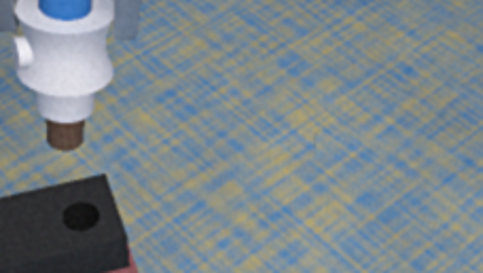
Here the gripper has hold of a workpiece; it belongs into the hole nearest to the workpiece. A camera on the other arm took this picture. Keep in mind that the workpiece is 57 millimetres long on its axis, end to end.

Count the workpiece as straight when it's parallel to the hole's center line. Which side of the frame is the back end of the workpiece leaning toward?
Right
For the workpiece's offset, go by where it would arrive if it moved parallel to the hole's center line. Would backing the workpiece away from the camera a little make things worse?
Yes
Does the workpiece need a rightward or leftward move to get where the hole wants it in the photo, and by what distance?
Rightward, 2 mm
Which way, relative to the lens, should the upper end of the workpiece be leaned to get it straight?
Toward the lens
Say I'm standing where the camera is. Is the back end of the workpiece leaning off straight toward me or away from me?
Away
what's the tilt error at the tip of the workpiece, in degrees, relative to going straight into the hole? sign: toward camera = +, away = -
+9.8°
